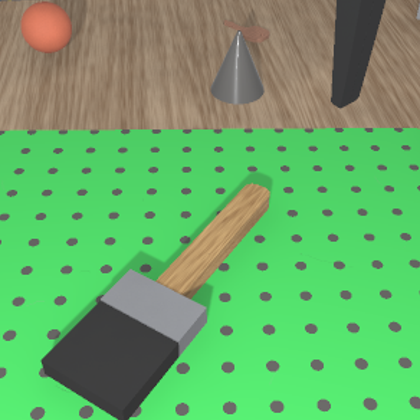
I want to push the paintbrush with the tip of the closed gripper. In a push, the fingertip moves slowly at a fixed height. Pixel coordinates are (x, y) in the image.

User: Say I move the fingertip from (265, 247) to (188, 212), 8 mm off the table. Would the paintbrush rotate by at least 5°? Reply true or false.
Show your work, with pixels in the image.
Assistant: In the image, it goes mostly left.
The center of mass is at (165, 298).
The push's line passes above the center of mass.
Pushing left, above the center of mass, turns it counterclockwise.
Answer: true
